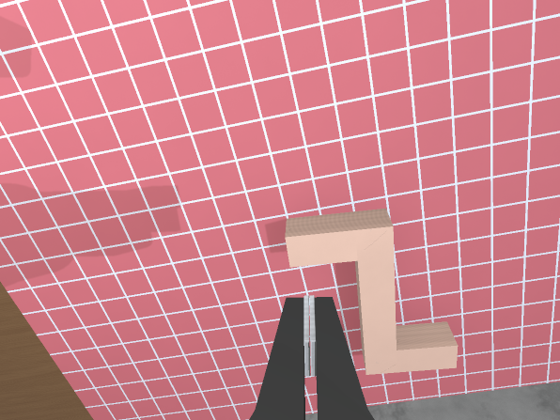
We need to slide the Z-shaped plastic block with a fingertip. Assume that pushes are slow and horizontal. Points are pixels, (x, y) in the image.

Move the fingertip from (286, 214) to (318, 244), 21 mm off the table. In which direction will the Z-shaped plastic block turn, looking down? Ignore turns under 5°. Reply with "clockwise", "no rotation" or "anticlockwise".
no rotation
